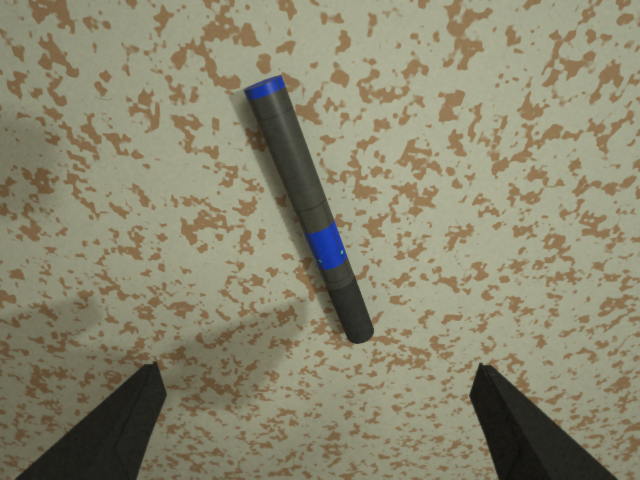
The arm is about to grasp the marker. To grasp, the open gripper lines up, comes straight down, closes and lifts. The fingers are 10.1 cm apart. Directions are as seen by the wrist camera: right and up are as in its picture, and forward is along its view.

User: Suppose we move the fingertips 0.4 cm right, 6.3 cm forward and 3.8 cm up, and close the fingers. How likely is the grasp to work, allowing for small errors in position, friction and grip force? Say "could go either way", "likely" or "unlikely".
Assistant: could go either way

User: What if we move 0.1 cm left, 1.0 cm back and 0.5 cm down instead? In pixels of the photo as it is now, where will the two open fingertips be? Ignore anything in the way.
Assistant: [143, 409] and [483, 410]

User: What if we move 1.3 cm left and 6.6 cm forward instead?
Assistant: [190, 330] and [394, 331]

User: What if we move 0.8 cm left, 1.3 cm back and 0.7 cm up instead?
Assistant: [116, 368] and [463, 369]

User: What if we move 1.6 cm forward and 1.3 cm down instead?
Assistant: [180, 398] and [455, 399]

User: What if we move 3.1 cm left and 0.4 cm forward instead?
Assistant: [75, 374] and [377, 375]

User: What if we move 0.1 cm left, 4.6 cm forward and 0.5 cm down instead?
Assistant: [202, 351] and [429, 352]
